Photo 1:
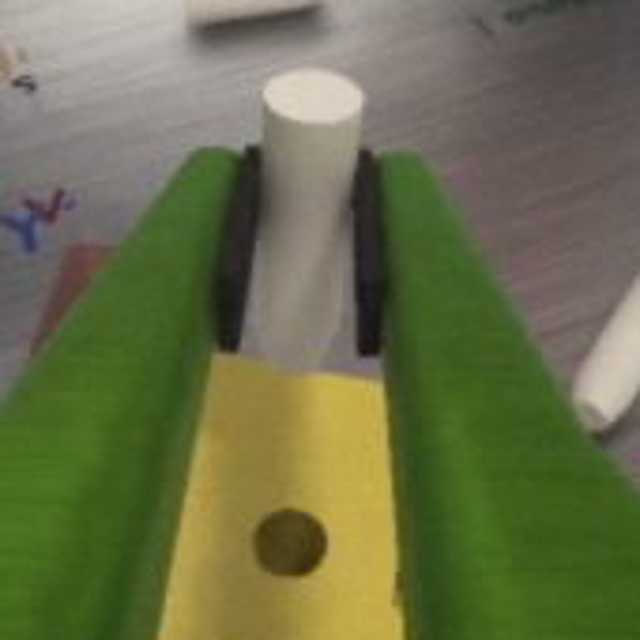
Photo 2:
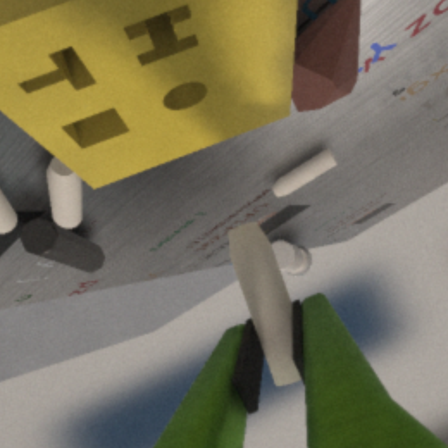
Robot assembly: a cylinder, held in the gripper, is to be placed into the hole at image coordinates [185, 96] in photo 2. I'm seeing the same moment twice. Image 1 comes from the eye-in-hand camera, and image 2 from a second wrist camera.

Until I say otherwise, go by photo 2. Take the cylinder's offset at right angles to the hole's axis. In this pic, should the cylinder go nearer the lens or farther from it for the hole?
Nearer

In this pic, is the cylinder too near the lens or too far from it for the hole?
Too far

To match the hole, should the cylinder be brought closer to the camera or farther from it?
Closer

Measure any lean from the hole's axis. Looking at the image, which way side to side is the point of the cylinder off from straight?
Right

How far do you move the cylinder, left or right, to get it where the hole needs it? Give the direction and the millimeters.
2 mm left

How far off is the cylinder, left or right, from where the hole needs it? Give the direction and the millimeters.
2 mm right

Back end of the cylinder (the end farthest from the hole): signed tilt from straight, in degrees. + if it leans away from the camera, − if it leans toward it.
6°

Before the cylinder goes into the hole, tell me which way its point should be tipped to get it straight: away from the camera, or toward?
Away
